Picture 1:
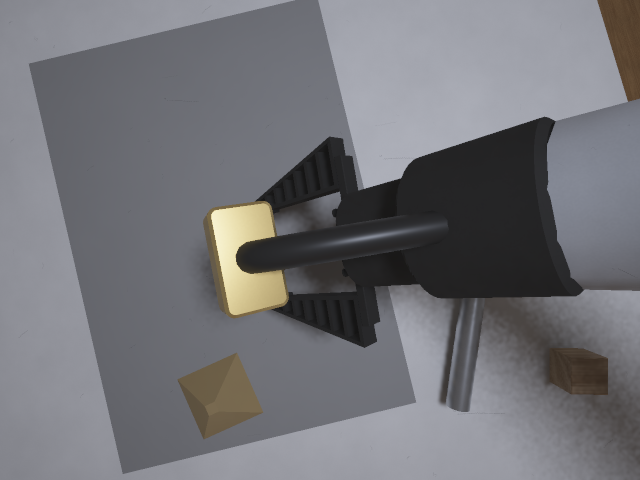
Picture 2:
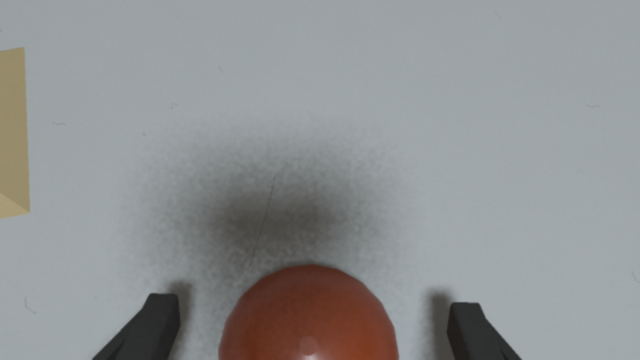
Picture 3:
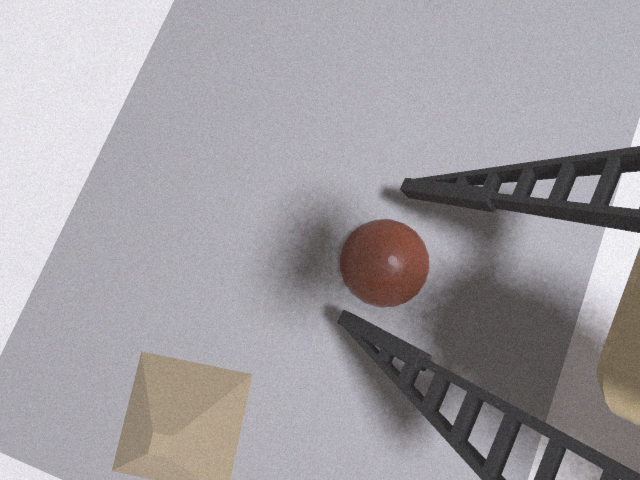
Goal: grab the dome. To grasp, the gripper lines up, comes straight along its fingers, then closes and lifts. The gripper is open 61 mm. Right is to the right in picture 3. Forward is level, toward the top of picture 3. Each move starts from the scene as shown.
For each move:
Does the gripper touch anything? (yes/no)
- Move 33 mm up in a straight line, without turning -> no
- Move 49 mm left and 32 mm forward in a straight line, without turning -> no
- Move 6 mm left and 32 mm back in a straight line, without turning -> yes
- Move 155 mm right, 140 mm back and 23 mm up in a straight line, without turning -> no
